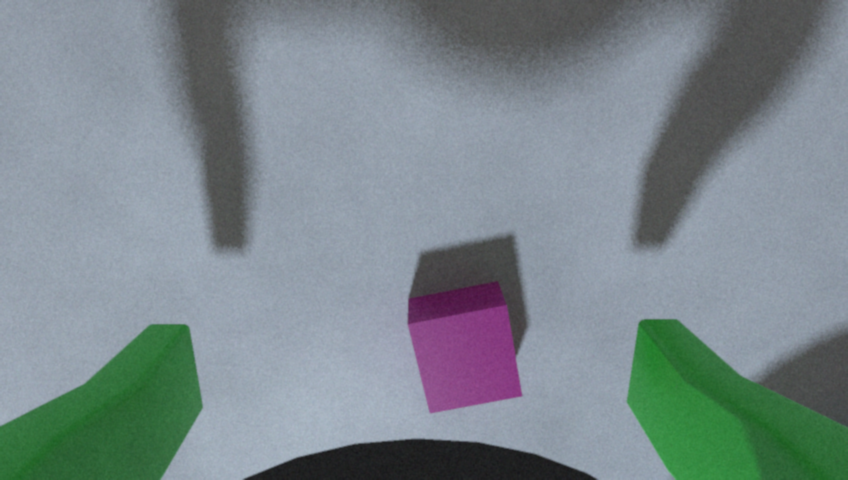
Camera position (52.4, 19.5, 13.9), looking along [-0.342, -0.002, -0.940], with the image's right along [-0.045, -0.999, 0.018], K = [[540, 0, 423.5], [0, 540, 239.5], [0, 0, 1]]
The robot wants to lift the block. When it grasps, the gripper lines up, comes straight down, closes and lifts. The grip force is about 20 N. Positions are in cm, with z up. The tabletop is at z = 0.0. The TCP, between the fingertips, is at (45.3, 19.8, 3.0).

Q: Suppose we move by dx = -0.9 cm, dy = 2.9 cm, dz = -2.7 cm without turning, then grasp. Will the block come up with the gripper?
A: No.
